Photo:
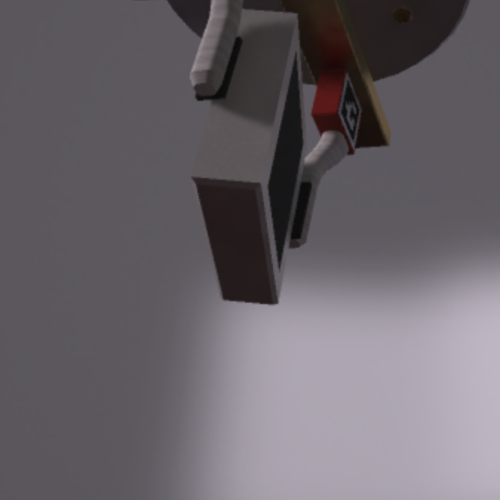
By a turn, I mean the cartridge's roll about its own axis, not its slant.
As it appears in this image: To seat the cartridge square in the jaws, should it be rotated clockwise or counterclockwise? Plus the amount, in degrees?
counterclockwise, 15.4°

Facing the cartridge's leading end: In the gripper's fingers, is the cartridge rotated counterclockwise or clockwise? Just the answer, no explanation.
clockwise

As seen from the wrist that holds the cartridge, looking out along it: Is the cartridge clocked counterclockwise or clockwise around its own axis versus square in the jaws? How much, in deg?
counterclockwise, 15.4°

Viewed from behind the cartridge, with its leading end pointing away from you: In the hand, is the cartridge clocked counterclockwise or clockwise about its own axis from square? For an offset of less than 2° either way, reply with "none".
counterclockwise
